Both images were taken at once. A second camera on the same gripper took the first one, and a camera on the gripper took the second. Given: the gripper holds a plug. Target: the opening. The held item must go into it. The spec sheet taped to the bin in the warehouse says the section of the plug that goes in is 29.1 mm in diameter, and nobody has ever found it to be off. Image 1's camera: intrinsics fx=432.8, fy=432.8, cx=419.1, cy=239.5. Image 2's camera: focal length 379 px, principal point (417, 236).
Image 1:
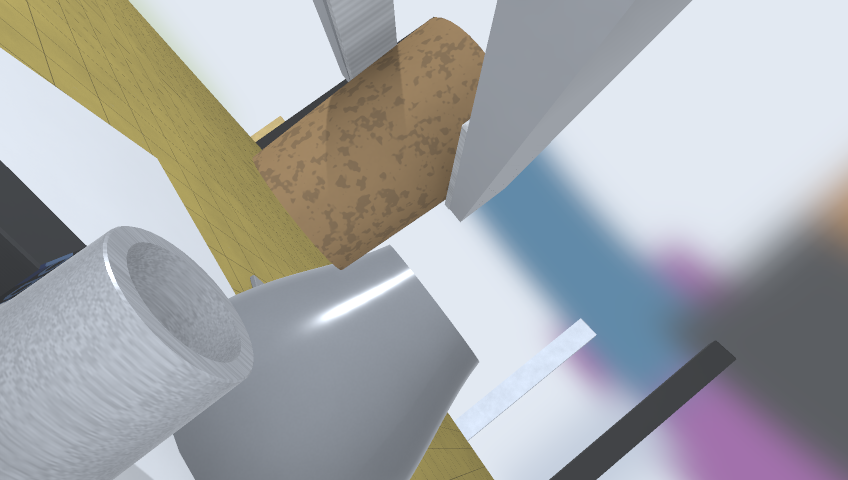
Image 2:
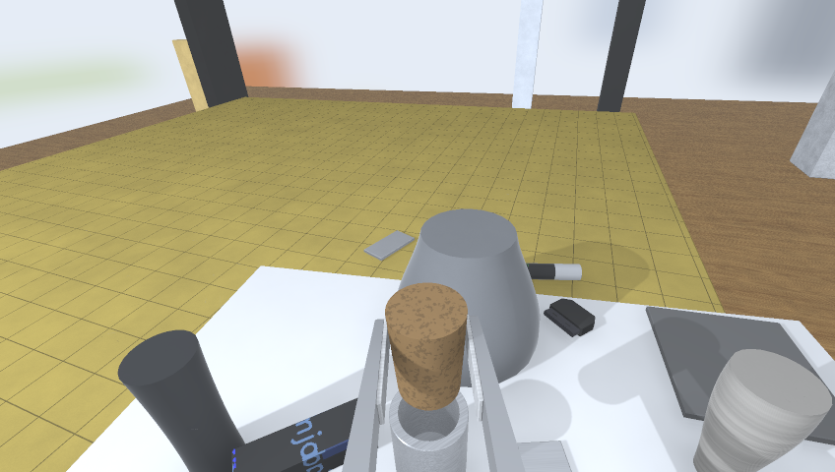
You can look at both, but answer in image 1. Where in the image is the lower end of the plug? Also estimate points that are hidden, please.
(299, 215)
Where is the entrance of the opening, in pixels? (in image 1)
(189, 301)
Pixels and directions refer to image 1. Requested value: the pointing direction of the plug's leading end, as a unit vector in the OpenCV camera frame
[-0.79, 0.60, -0.09]
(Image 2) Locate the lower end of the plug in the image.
(429, 381)
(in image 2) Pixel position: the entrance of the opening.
(428, 410)
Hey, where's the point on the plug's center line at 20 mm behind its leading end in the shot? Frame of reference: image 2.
(427, 349)
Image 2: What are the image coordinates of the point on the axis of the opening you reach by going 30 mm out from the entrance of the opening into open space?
(426, 369)
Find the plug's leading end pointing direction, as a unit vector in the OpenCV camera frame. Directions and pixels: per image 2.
[0.04, 0.85, 0.52]
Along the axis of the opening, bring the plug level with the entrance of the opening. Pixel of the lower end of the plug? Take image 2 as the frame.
(430, 420)
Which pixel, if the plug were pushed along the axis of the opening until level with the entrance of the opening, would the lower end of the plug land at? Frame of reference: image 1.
(177, 303)
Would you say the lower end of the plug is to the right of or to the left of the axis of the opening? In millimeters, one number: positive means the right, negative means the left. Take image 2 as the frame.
0.7
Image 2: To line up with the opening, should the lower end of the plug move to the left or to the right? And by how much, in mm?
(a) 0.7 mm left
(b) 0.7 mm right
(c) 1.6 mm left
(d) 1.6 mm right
a
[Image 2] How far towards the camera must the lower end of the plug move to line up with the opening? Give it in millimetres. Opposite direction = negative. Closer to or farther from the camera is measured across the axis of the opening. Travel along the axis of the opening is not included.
-5.0
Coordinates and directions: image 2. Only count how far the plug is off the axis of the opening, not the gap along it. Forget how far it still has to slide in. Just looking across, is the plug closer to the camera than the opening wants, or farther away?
closer
